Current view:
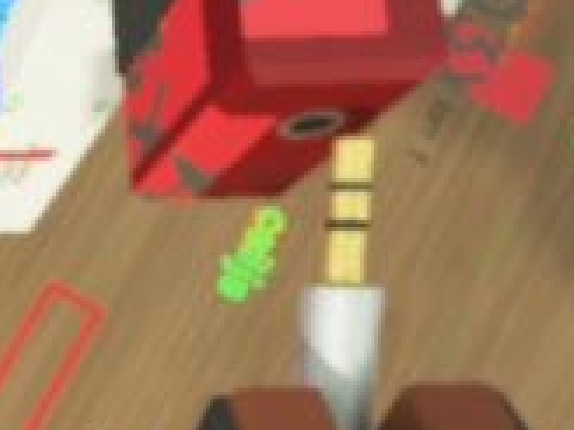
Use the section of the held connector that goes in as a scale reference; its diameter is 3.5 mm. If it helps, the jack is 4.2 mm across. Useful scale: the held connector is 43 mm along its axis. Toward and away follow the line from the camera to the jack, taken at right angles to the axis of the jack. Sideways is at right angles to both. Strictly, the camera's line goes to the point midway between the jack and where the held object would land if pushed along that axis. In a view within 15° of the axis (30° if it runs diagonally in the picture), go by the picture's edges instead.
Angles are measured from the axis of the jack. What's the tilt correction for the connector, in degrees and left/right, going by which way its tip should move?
10° left
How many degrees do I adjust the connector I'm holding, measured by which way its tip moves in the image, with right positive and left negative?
-10°
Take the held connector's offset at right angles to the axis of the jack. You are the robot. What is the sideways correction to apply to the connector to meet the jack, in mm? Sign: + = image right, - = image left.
-3.4 mm
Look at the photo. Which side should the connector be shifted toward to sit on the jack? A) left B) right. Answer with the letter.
A
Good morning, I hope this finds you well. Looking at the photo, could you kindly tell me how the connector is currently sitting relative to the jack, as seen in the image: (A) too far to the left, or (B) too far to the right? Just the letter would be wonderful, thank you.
B
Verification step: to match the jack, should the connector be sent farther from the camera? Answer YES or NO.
YES
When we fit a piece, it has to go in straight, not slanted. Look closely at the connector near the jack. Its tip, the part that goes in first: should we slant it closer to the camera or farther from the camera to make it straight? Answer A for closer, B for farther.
B
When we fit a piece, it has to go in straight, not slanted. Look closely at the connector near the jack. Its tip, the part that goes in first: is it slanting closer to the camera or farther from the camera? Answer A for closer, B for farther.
A
